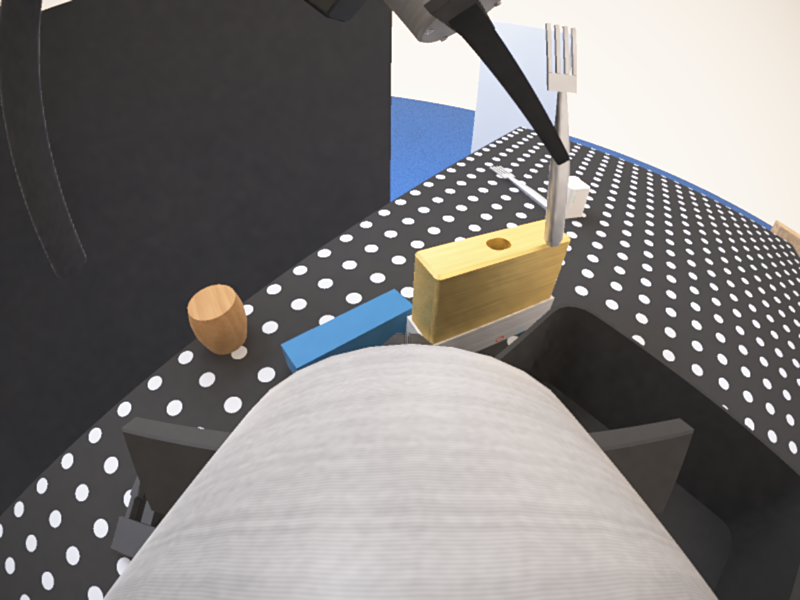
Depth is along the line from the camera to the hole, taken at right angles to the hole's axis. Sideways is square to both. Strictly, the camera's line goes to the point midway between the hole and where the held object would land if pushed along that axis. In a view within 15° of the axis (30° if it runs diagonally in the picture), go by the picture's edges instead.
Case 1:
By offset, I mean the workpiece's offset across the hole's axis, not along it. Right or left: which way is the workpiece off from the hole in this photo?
It's off to the right.

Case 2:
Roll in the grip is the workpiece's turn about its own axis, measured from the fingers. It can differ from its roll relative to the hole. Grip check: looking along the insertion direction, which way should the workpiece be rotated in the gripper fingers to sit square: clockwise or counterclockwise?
Clockwise

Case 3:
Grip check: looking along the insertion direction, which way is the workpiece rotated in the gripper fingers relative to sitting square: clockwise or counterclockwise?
Counterclockwise

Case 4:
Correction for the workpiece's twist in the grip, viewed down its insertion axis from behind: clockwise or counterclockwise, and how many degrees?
Clockwise 28°

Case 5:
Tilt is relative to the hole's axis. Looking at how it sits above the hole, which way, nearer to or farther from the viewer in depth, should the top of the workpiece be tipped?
Toward the viewer

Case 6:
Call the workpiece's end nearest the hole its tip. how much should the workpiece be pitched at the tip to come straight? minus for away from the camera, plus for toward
-8°

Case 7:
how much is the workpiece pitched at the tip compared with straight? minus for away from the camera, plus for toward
+8°

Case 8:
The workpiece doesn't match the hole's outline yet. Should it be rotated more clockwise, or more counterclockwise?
It should be rotated more counterclockwise.

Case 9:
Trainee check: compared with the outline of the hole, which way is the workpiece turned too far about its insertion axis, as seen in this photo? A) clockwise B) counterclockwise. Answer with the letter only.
A

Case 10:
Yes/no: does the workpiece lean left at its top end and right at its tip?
yes

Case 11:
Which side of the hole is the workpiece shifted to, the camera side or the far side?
The far side, 15 mm.
